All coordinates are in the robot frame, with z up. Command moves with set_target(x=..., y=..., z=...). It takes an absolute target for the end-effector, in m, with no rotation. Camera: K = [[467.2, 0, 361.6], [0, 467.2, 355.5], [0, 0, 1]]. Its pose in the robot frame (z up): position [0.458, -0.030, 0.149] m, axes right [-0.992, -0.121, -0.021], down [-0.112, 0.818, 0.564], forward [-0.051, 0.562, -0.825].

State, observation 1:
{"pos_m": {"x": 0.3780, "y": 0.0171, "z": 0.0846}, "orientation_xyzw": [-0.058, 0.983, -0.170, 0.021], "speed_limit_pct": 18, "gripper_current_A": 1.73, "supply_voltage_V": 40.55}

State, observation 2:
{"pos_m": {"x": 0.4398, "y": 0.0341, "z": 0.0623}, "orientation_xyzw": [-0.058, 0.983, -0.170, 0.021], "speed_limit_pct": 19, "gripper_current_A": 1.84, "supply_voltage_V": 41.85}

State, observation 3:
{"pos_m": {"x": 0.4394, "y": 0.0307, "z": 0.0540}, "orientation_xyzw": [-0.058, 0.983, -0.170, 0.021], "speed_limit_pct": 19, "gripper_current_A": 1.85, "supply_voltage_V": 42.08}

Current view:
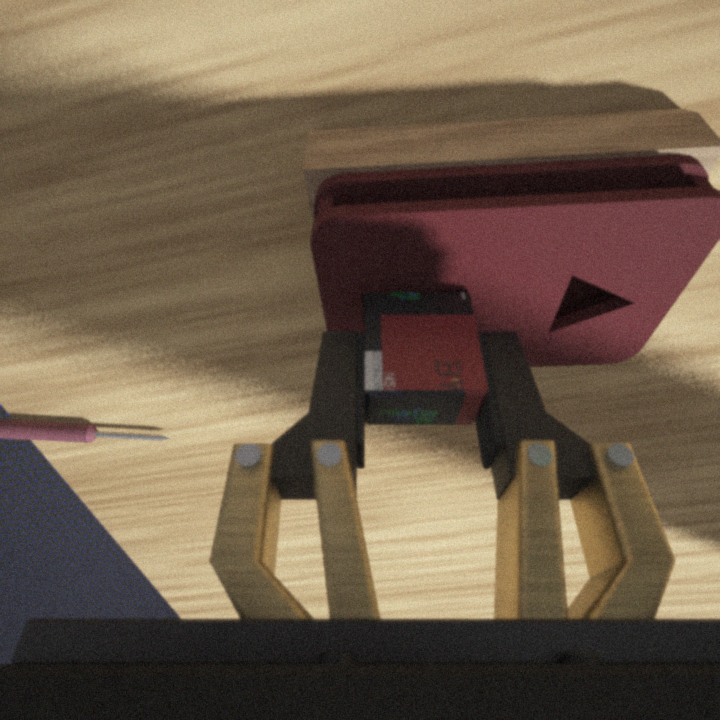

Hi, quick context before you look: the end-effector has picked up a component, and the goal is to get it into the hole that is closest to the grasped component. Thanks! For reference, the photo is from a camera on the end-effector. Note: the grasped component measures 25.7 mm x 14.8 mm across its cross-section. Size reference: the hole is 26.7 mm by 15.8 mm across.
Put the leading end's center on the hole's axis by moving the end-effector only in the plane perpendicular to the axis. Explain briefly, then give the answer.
Now at {"x": 0.4394, "y": 0.0307, "z": 0.0540}
Move by {"x": -0.0003, "y": 0.0022, "z": -0.0008}
x: 0.4394 - 0.0003 = 0.4391
y: 0.0307 + 0.0022 = 0.0329
z: 0.0540 - 0.0008 = 0.0532
Final answer: set_target(x=0.4391, y=0.0329, z=0.0532)
